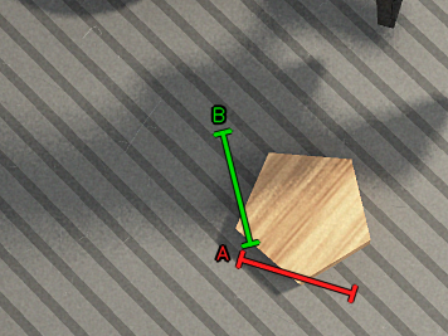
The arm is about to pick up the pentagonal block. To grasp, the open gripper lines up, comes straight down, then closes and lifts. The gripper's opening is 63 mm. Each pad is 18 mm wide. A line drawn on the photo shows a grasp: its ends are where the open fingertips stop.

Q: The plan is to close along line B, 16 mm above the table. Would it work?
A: No.
